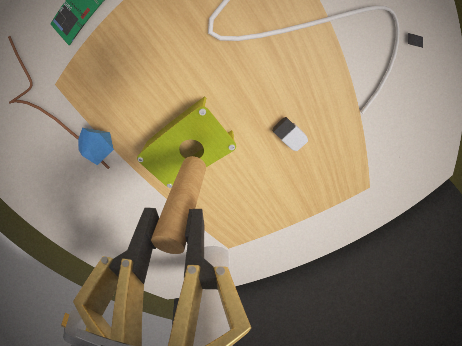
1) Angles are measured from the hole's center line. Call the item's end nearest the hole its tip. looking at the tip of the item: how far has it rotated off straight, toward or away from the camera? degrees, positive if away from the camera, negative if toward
-2°

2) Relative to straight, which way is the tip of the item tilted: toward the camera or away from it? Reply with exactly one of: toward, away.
toward

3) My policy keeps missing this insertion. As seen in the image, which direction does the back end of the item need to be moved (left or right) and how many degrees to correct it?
Right, 7 degrees

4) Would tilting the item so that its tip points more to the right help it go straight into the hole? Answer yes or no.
no

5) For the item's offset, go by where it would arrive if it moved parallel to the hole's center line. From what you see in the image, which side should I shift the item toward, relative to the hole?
The left

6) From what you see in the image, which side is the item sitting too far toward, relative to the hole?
The right

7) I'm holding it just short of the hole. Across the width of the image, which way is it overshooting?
To the right.
